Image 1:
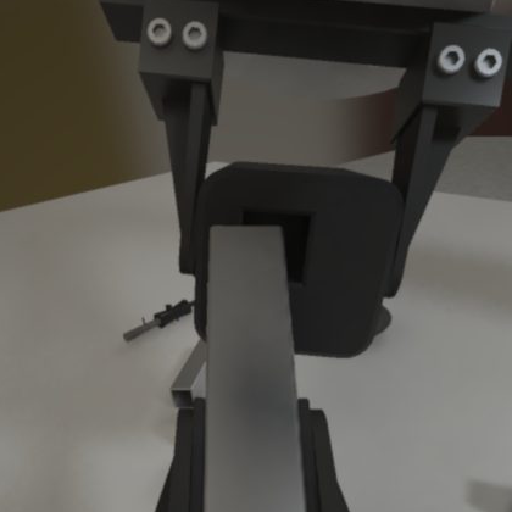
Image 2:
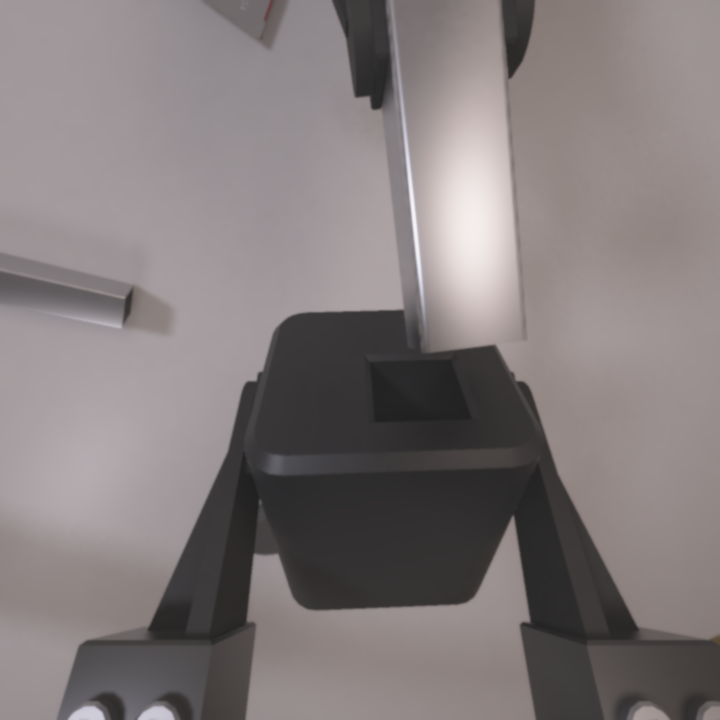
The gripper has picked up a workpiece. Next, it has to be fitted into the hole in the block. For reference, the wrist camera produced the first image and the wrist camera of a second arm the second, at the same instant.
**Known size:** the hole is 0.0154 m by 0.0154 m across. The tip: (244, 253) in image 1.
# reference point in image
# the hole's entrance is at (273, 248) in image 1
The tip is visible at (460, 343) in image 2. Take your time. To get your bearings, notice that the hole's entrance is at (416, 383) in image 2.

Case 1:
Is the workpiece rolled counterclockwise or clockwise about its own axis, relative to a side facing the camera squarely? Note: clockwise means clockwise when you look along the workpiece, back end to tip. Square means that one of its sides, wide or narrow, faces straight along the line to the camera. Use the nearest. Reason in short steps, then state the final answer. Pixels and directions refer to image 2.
Across its tip, its midline runs from (413, 349) to (507, 337)
Square to the camera, that would run from (413, 348) to (511, 338)
So it's rolled about 16° counterclockwise
So: counterclockwise
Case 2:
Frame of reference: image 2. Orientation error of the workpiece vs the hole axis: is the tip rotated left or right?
right
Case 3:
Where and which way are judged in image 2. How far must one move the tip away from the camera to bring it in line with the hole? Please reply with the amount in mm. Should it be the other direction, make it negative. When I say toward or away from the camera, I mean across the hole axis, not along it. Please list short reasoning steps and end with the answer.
Tip at (460, 343), hole at (416, 383)
Gap along the axis ≈ 8.2 mm
Pushed straight in, it lands at (453, 382)
Its miss has a component of 6.5 px away from the camera
Scale that way ≈ 3.8 px/mm
Offset = 6.5 / 3.8 = 1.7 mm
So: -1.7
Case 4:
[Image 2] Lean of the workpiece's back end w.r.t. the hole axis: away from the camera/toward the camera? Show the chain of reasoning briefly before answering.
If it were straight, the workpiece would be seen about 56° from end-on
It's seen about 85° from end-on
Its back end leans 85 - 56 = 29° away from the camera, so its tip points toward the camera
So: away
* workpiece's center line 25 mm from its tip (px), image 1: (247, 349)
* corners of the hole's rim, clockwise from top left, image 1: (243, 211), (311, 216), (301, 284), (237, 279)
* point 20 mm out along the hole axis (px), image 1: (275, 269)
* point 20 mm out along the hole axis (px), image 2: (428, 274)
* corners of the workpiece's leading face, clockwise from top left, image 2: (407, 346), (490, 336), (530, 339), (422, 353)
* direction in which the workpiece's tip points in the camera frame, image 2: [0.12, 0.99, 0.12]
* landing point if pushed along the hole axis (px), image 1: (246, 246)
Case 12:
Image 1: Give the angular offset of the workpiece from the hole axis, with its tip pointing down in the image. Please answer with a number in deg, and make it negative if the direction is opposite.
-32
